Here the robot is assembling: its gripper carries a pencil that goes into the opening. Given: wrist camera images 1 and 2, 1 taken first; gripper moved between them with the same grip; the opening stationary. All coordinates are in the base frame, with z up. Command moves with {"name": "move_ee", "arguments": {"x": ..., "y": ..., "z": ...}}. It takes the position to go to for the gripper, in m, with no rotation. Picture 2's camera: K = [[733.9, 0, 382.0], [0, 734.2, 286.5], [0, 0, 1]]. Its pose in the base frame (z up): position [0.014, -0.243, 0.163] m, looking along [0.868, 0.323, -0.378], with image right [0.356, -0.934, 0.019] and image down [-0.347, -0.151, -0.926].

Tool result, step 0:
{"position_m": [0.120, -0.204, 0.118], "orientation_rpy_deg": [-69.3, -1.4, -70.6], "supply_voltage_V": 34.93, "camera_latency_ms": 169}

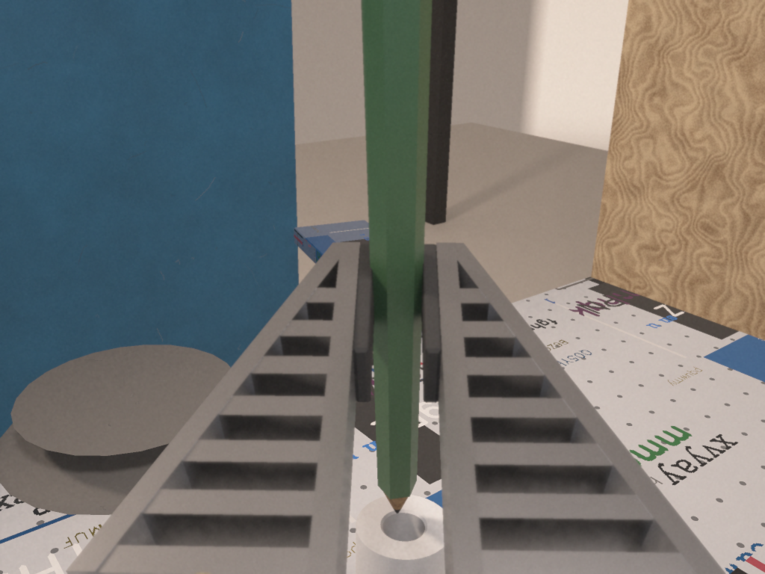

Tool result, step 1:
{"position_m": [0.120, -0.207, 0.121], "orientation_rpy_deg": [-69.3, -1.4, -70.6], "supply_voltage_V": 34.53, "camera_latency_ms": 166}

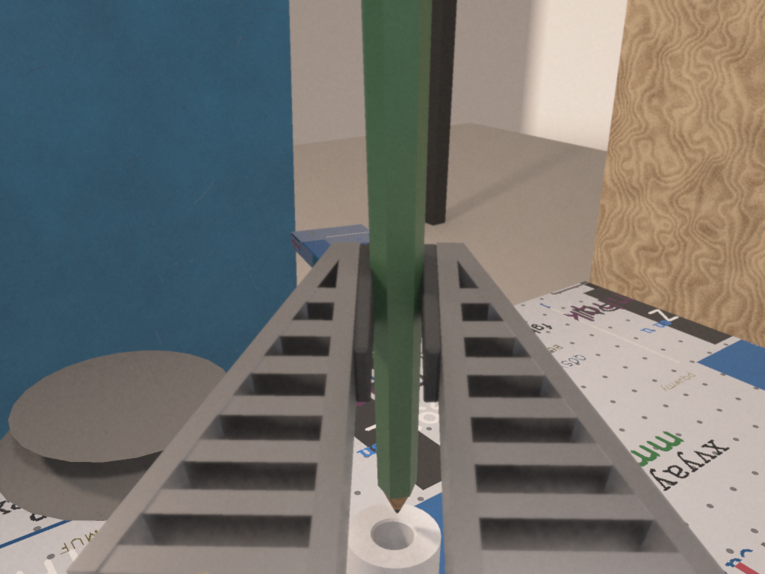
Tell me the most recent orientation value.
[-69.3, -1.4, -70.6]

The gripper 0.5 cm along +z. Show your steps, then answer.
Now at [0.120, -0.207, 0.121]
Move by [0.000, 0.000, 0.005]
x: 0.120 + 0.000 = 0.120
y: -0.207 + 0.000 = -0.207
z: 0.121 + 0.005 = 0.126
So: {"name": "move_ee", "arguments": {"x": 0.120, "y": -0.207, "z": 0.126}}
